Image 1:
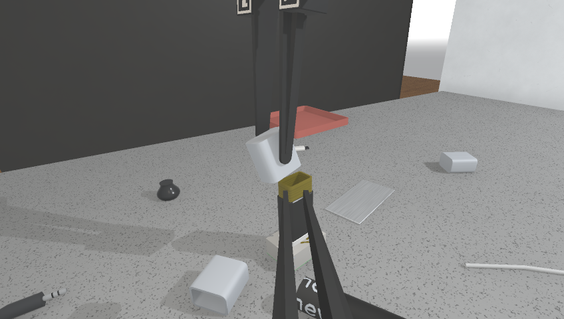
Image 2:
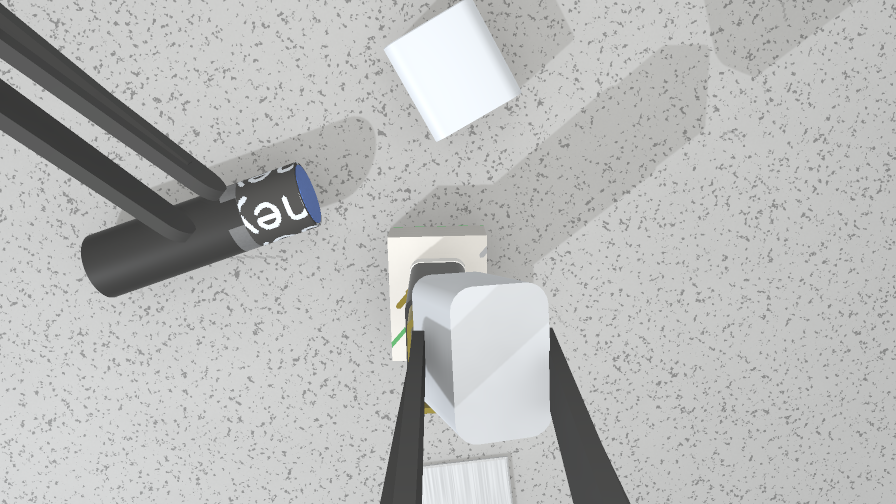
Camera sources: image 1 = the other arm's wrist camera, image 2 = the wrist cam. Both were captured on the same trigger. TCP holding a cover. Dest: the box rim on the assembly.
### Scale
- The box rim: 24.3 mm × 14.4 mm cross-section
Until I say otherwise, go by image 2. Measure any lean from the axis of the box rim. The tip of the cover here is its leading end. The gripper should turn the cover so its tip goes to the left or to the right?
So the tip goes to the right.
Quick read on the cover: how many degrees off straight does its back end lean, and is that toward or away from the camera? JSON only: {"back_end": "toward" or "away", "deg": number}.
{"back_end": "toward", "deg": 10.7}
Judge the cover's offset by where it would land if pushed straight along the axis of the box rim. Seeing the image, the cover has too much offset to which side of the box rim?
The right
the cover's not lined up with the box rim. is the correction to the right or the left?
to the left
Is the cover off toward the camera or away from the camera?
toward the camera
